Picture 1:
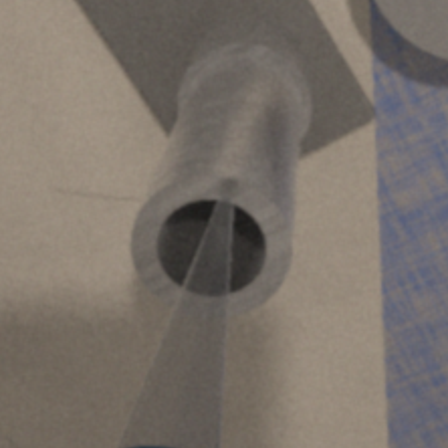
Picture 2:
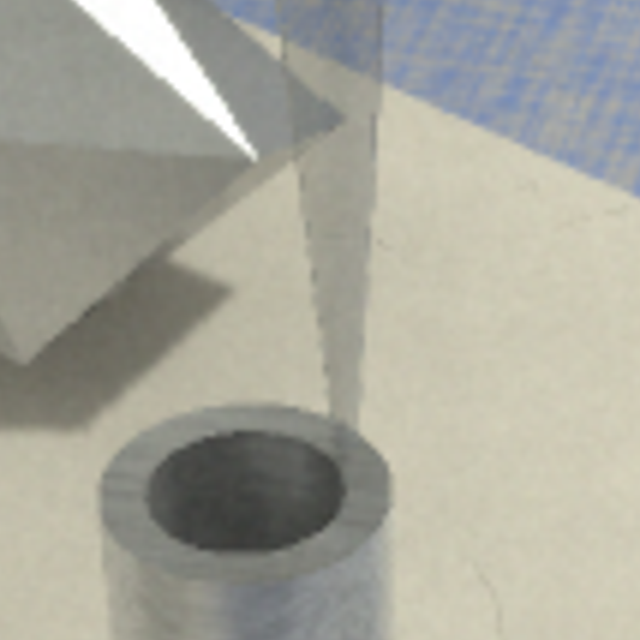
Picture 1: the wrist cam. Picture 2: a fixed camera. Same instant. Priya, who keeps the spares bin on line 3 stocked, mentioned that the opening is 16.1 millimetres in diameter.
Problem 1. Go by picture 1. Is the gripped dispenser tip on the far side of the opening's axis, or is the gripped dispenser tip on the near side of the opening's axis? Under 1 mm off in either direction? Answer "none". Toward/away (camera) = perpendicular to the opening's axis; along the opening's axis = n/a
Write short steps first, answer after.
Picture 1: tip at [226, 198], opening at [211, 248]
Picture 2: tip at [345, 442], opening at [245, 491]
Let g be the gap along the axis, d the offset away from picture 1's camera, and s the offset to the right in picture 1
s ≈ 0.5 mm
In picture 1 it looks -7.2 mm out along the axis: 0.54 g + 0.84 d = -7.2
In picture 2 it looks 3.6 mm out along the axis: 0.8 g - 0.3 d - 0.52 s = 3.6
Solving: g = 1.3 mm, d = -9.4 mm
Final answer: Near side

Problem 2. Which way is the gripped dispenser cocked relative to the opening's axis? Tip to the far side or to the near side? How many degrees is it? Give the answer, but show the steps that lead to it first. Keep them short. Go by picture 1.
If it were straight, the gripped dispenser would be seen about 29° from end-on
It's seen about 29° from end-on
Its tail end leans 29 - 29 = 0°
Final answer: 0 deg

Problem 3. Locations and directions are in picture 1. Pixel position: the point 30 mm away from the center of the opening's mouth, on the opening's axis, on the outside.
[177, 393]

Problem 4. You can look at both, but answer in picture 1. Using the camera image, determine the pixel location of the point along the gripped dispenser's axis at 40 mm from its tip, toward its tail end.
[181, 398]

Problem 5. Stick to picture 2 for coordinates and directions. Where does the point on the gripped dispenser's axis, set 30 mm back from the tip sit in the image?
[334, 120]

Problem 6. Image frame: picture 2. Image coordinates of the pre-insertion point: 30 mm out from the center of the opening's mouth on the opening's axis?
[227, 170]

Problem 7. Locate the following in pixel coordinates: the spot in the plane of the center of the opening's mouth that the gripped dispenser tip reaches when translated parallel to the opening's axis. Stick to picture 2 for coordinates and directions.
[346, 454]

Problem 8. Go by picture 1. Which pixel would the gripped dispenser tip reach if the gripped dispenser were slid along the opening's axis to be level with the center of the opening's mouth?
[227, 193]
